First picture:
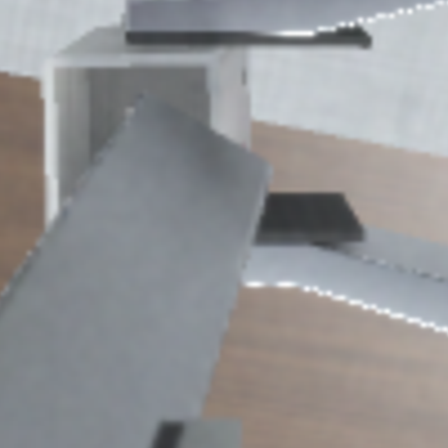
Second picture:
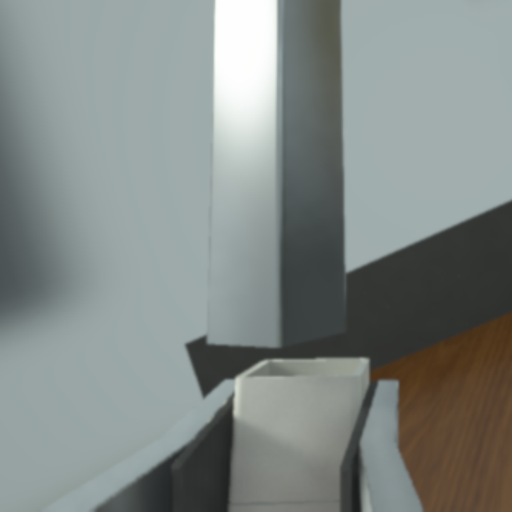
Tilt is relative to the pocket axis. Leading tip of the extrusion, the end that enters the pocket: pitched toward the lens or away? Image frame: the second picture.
Away

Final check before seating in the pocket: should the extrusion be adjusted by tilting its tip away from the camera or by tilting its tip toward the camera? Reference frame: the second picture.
It should be adjusted by tilting its tip 2° toward the camera.

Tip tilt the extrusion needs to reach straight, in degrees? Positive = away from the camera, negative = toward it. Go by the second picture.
-2°

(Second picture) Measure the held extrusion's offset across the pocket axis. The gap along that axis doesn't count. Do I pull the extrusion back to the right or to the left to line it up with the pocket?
right

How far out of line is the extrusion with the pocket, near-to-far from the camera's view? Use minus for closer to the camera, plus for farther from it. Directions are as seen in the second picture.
-5.1 mm

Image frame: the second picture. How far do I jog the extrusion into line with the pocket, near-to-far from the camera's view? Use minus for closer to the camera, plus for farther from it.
+5.1 mm

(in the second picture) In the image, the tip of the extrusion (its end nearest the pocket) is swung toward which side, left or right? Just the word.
right

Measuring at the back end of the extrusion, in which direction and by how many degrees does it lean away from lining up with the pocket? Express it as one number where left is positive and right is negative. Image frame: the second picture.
+2°

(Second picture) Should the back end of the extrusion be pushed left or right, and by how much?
Right, 2°
